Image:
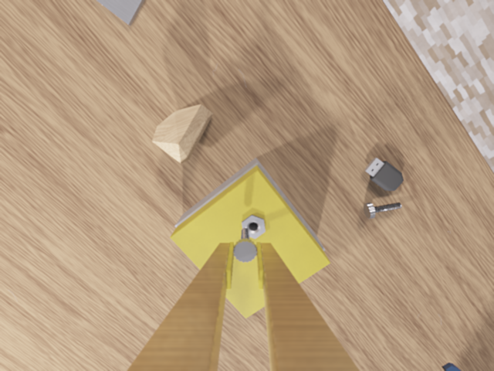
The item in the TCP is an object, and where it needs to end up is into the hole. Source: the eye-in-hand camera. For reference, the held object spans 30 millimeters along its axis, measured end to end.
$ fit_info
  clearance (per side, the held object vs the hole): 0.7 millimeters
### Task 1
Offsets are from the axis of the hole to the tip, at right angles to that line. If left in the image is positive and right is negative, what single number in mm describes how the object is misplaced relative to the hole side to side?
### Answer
+6.1 mm
